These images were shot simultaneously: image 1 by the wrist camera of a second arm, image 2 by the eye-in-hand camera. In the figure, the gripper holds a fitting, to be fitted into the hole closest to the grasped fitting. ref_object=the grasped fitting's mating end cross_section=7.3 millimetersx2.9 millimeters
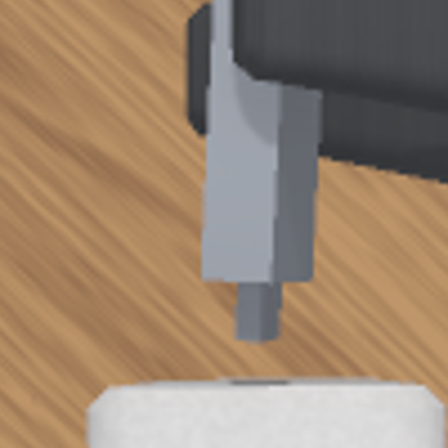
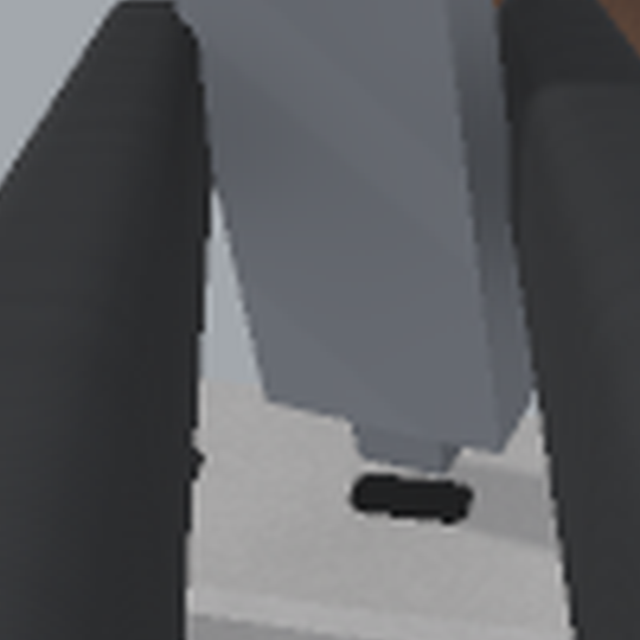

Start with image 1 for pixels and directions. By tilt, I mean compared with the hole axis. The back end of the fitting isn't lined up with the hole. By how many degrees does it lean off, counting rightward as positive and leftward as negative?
+3°
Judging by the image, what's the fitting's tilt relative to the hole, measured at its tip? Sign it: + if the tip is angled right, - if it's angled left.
-3°
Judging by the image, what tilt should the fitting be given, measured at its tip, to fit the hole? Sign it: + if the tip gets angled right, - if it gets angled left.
3°
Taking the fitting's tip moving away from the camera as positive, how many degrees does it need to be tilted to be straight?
-5°
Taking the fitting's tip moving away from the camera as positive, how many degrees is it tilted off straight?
5°
